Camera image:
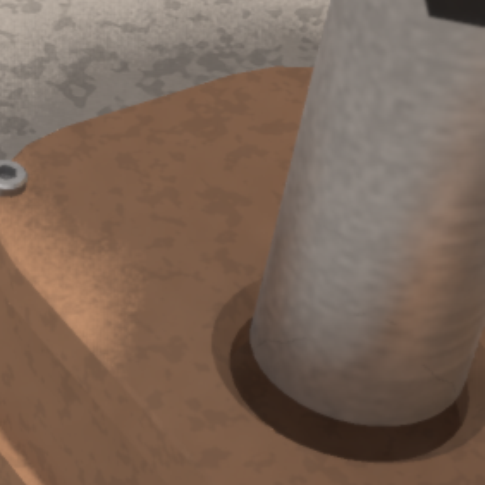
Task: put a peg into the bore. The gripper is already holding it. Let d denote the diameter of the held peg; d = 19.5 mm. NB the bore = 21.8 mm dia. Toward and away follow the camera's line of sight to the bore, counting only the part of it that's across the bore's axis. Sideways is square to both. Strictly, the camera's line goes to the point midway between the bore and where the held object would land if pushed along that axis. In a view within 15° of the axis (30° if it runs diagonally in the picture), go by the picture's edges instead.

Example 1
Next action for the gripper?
It's lined up and straight, so guide it straight in.
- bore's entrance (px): [352, 361]
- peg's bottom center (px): [357, 350]
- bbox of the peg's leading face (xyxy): [250, 279, 466, 426]
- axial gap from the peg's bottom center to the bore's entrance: 1.4 mm
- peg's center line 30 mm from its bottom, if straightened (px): [431, 94]
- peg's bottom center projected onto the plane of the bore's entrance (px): [354, 360]
